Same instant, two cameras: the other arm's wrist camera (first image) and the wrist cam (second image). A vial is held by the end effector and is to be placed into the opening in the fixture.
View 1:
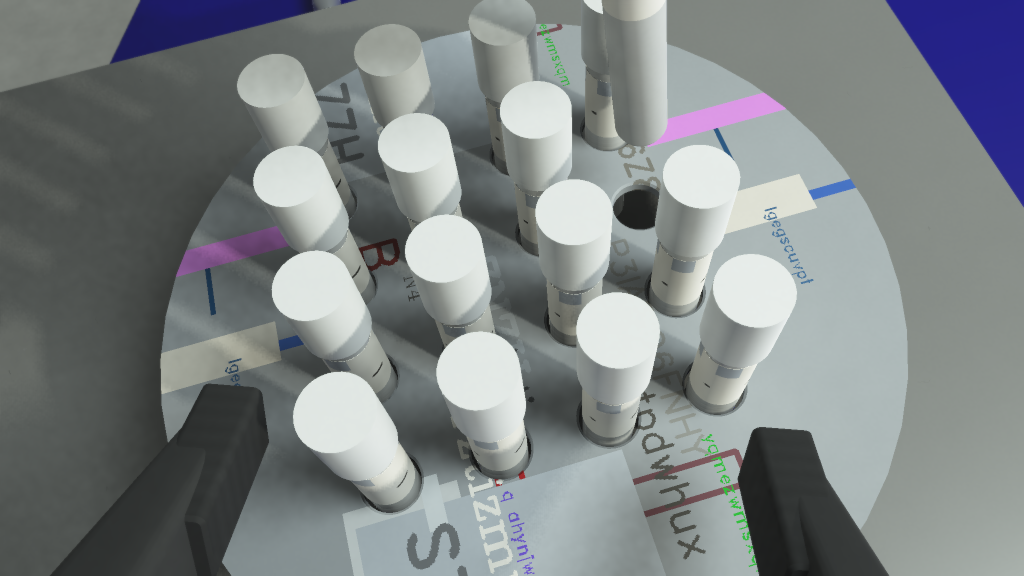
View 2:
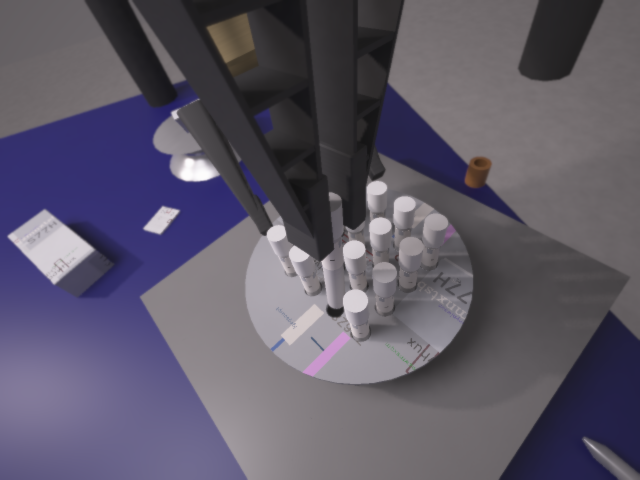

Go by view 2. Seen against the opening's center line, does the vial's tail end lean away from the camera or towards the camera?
Away

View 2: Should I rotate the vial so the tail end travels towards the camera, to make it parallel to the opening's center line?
Yes

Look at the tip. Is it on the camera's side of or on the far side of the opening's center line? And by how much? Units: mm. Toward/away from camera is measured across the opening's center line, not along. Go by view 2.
Camera's side, 4.9 mm

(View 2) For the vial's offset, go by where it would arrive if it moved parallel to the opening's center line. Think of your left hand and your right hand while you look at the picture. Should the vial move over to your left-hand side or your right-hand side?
It should move over to the left-hand side.

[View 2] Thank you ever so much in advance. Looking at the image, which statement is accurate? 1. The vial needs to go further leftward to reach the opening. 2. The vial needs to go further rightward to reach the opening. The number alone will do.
1

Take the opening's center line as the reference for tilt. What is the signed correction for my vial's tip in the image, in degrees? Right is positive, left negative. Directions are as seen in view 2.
5°

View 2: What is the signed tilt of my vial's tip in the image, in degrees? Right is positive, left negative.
-5°
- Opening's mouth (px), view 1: [639, 205]
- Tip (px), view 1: [641, 126]
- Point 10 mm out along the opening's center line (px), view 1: [643, 175]
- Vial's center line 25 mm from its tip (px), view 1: [635, 29]
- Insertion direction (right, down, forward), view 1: [0.07, 0.45, 0.89]
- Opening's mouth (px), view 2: [335, 308]
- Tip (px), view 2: [336, 301]
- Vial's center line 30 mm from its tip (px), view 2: [332, 264]
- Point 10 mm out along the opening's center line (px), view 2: [333, 300]
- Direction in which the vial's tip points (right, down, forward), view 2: [0.10, 0.67, 0.74]
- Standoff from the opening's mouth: 17.4 mm
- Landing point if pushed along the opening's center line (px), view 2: [340, 315]
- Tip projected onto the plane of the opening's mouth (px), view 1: [635, 182]
